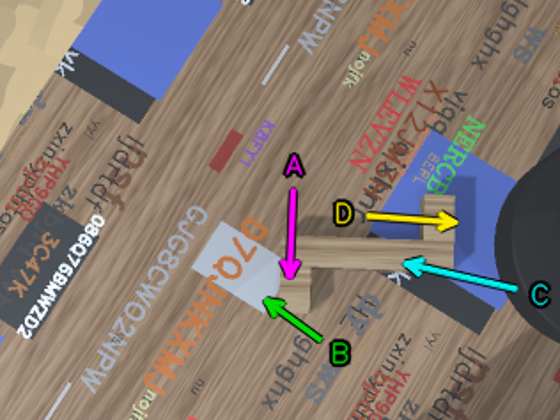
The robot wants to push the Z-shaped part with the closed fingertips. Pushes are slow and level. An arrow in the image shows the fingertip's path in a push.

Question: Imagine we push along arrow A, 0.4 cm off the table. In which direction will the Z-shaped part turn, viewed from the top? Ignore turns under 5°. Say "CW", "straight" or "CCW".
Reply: CCW
